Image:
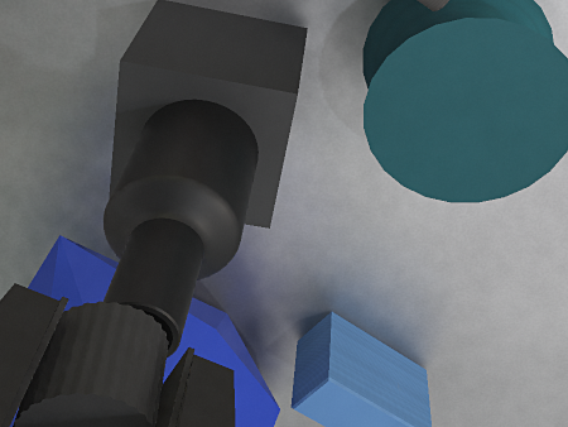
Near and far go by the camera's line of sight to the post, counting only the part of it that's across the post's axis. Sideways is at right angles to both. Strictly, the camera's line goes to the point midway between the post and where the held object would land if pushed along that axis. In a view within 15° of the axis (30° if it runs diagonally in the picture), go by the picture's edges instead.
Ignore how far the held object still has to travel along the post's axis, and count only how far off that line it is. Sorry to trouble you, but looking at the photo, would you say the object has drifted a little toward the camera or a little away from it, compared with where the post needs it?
toward
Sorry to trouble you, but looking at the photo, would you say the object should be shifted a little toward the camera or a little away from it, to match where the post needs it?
away
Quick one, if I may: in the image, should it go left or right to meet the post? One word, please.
right
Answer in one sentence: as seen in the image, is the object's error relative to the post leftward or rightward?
Its error is leftward.
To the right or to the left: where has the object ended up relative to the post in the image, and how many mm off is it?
To the left, 4 mm
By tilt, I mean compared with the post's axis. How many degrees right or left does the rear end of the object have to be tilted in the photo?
6° left.
